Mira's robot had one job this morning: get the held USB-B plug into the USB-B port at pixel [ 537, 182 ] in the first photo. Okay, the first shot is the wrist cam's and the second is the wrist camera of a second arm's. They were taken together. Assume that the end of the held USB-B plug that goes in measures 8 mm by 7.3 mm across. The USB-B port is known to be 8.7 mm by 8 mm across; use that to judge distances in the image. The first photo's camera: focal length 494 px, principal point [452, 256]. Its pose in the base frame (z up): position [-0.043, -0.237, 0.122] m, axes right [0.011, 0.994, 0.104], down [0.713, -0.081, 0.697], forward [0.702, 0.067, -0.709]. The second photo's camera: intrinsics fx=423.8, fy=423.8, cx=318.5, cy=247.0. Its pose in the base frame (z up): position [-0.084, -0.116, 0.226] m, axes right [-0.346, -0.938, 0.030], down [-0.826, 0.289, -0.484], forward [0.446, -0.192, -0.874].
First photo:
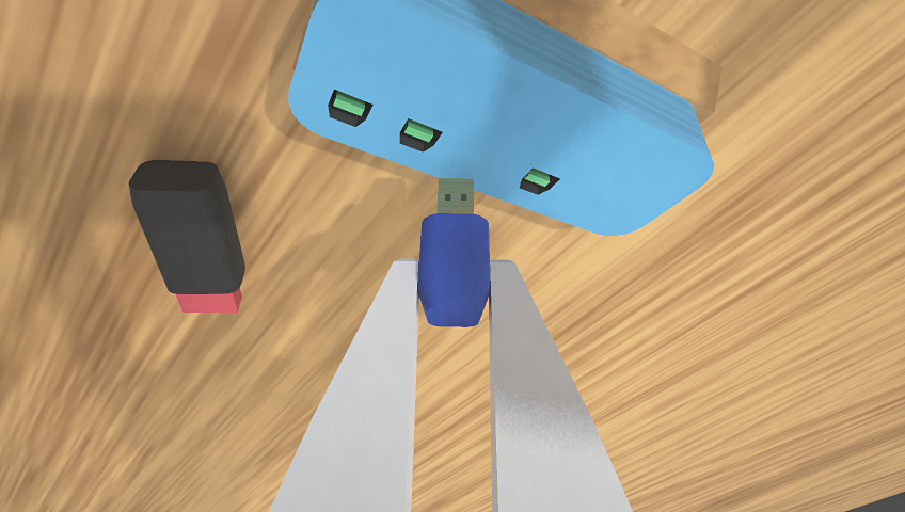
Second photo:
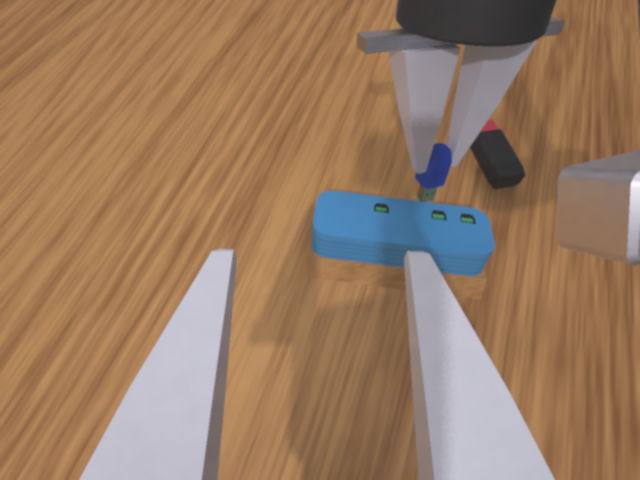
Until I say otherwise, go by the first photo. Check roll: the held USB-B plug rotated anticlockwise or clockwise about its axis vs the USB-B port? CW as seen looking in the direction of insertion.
Anticlockwise

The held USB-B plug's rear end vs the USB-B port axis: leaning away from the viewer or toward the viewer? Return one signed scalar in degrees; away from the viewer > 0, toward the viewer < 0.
1

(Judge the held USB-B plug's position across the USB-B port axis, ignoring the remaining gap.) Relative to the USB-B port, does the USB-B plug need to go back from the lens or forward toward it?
Back from the lens, 11 mm.

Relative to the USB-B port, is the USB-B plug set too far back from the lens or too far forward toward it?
Too far forward toward the lens, 11 mm.

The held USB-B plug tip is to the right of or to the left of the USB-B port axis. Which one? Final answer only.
Left

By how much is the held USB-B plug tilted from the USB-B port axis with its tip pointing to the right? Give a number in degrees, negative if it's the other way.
1
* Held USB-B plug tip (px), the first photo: [456, 187]
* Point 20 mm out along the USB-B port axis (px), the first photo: [544, 247]
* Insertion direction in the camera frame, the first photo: [0.01, -0.84, 0.54]
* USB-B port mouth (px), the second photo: [381, 207]
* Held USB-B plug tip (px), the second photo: [424, 197]
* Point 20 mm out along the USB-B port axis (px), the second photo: [387, 180]
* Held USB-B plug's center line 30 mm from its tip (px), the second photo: [438, 153]
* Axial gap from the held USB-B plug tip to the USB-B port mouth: 0.010 m
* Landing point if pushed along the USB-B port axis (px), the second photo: [420, 210]
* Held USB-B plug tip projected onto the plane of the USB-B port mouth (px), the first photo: [456, 157]
